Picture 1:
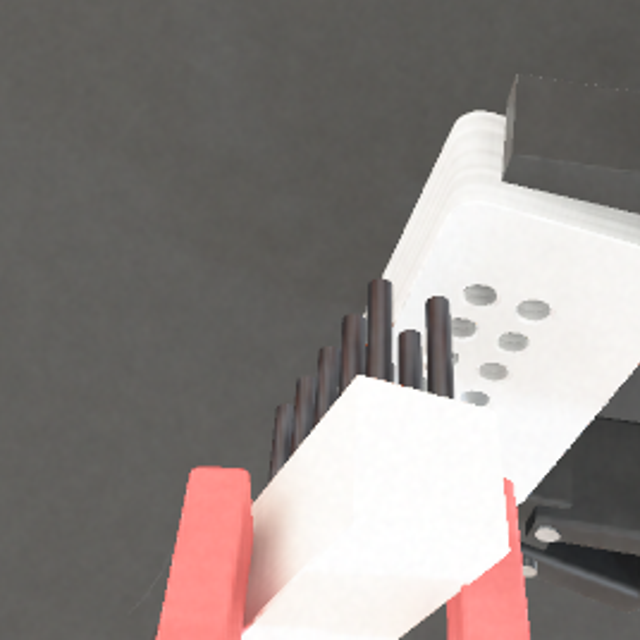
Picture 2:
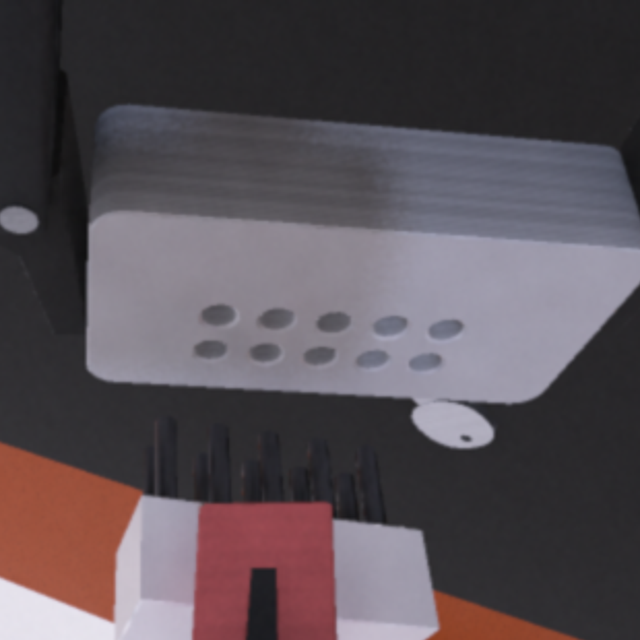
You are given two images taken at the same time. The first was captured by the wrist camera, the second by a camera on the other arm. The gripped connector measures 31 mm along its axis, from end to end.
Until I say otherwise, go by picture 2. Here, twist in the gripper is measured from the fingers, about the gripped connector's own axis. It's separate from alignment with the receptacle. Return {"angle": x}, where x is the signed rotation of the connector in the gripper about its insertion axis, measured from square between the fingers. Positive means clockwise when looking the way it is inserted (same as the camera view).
{"angle": 23}
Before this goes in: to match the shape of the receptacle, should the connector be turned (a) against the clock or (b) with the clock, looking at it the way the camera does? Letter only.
a
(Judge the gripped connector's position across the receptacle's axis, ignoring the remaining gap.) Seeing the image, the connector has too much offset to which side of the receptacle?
The left
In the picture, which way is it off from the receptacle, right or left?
left
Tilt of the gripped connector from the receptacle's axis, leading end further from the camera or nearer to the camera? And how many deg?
Further, 5°
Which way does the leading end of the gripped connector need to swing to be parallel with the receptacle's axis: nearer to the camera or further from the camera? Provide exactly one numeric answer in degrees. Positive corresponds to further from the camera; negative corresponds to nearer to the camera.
-5
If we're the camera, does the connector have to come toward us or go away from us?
toward us
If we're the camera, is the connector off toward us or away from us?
away from us
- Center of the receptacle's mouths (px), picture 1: (467, 367)
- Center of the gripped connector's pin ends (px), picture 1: (357, 360)
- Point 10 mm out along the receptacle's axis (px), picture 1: (465, 429)
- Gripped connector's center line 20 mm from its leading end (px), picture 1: (351, 508)
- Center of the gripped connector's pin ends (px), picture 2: (259, 451)
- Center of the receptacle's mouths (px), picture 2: (326, 342)
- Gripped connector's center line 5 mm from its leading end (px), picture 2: (261, 478)
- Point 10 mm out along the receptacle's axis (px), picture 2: (332, 402)
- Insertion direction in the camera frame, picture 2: [0.00, -0.90, 0.44]
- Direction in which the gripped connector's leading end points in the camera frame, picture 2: [-0.01, -0.85, 0.53]
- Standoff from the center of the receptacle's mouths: 8 mm
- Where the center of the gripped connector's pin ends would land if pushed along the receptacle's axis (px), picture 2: (257, 406)
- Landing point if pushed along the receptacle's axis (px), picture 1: (364, 310)
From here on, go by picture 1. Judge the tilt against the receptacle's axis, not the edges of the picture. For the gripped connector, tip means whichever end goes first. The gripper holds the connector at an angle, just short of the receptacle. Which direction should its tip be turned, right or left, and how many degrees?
Right, 5 degrees
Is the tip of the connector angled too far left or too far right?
Too far left
